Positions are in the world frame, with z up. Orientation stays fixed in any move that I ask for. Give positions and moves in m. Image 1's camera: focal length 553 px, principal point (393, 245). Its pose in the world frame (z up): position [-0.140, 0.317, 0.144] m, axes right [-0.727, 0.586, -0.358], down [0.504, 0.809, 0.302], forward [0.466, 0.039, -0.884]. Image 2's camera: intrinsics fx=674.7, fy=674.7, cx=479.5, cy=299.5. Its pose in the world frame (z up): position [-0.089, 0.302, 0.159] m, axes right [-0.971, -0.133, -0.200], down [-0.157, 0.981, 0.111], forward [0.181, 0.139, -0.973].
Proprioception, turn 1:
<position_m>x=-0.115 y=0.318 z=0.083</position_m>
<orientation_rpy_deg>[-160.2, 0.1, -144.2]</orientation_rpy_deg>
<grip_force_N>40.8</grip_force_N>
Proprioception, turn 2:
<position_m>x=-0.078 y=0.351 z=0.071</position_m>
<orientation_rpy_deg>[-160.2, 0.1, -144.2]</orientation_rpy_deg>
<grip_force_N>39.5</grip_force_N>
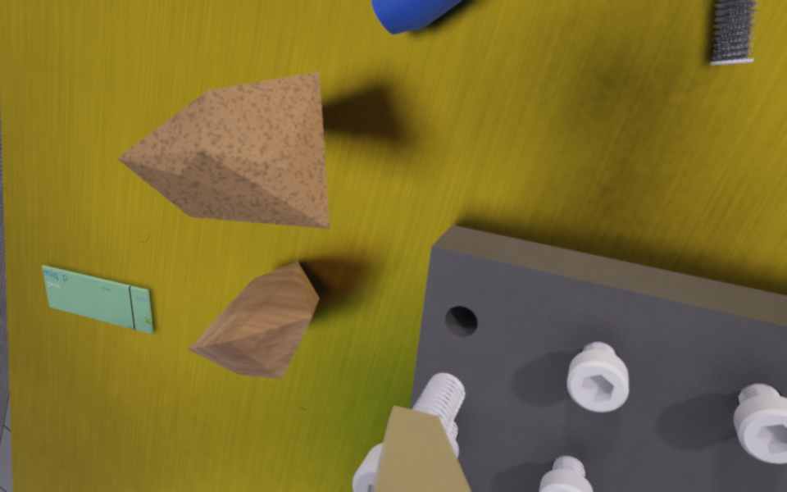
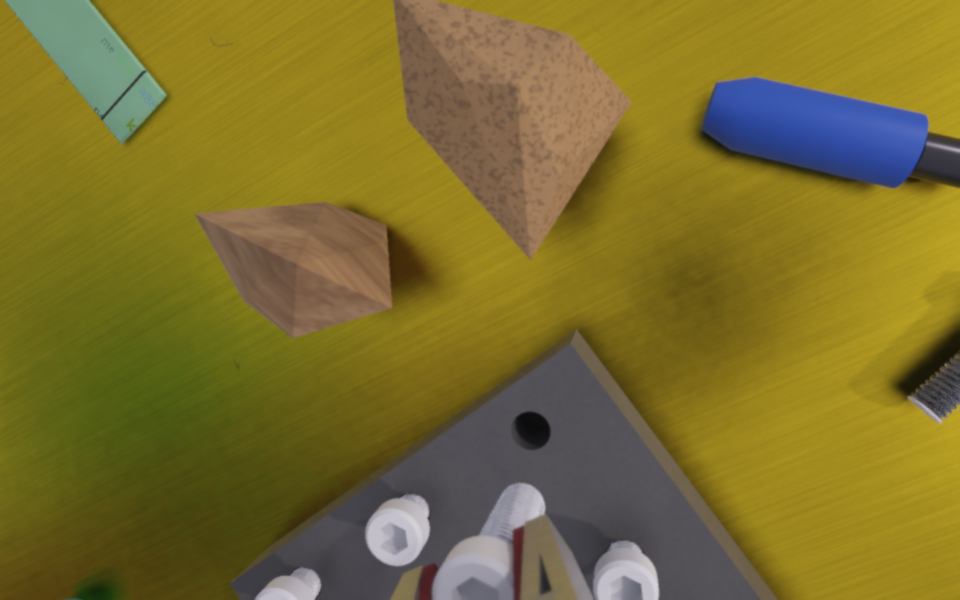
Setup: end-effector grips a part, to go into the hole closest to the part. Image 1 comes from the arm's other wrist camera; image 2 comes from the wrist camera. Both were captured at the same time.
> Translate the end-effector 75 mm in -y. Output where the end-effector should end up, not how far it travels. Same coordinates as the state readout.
x=-0.078 y=0.276 z=0.071
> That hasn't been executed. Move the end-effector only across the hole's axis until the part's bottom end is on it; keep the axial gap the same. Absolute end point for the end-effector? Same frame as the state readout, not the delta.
x=-0.075 y=0.347 z=0.071
